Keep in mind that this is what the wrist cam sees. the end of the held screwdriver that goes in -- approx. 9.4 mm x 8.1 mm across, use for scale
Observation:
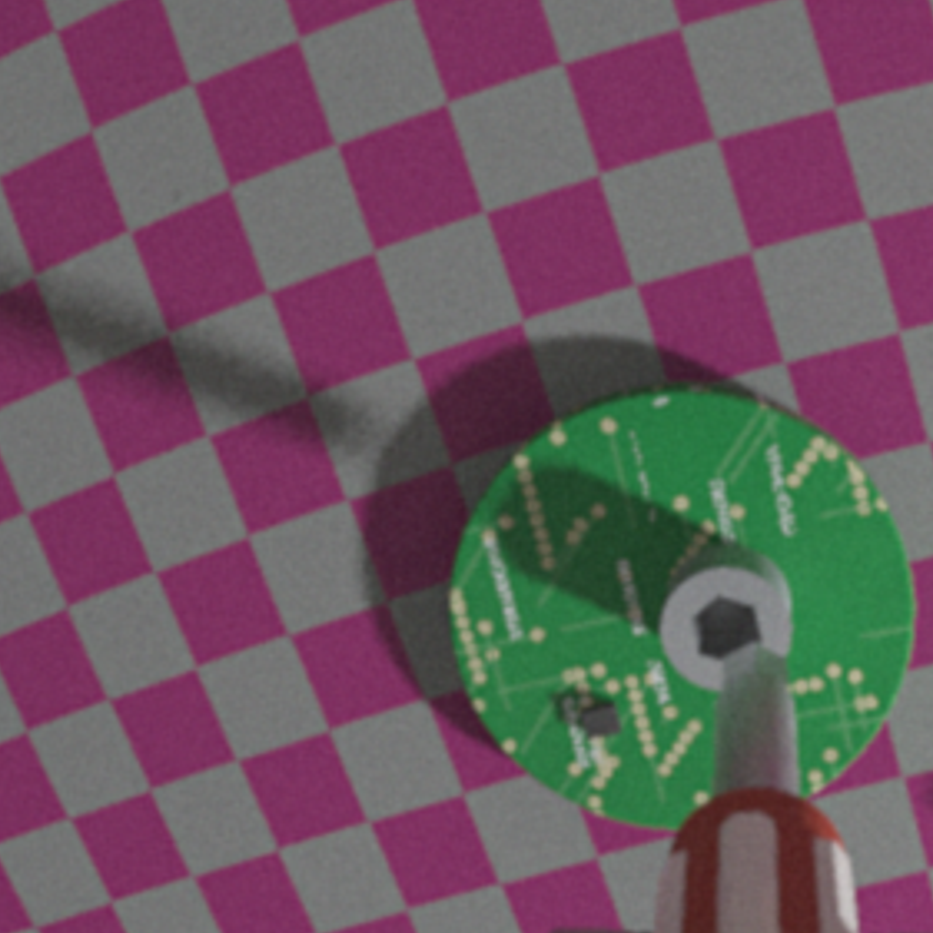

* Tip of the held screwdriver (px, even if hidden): [754, 674]
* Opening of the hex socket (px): [726, 630]
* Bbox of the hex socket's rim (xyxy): [690, 596, 761, 664]
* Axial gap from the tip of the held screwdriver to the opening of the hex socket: 9.2 mm
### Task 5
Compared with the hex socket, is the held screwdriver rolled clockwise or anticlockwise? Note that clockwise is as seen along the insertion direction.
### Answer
Clockwise
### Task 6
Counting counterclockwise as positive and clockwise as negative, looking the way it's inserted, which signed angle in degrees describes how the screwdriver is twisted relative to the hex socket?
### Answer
-13°
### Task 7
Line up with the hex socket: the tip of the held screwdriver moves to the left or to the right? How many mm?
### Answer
Left, 3.8 mm
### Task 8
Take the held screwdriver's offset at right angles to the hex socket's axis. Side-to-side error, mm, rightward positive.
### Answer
3.8 mm
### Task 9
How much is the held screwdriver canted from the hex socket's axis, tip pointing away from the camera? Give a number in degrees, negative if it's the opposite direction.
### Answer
-4
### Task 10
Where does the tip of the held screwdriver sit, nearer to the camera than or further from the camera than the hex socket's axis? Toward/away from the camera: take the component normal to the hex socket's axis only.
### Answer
Further
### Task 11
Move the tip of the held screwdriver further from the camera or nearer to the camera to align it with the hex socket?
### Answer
Nearer
